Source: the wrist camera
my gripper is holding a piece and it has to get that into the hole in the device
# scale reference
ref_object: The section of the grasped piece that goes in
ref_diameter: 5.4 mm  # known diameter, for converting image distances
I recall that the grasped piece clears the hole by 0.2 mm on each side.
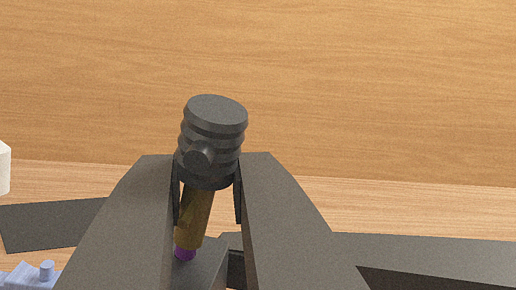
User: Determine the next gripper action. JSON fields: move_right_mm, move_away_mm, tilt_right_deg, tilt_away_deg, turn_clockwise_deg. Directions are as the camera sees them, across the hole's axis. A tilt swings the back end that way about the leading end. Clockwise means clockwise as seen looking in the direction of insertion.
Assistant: {"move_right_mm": 0.0, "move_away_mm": 1.2, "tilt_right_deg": -9, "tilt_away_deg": 4, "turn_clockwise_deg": 0}

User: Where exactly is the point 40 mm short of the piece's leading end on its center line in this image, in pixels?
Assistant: (215, 120)

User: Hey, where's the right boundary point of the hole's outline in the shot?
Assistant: (195, 252)

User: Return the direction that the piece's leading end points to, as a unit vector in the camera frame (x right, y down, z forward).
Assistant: [-0.19, 0.87, 0.45]

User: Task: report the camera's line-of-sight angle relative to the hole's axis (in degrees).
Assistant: 52°

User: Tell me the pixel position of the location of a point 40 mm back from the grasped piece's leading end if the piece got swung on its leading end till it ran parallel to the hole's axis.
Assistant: (188, 112)

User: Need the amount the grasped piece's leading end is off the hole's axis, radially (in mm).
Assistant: 1.2 mm

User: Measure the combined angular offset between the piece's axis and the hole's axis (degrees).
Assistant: 9°
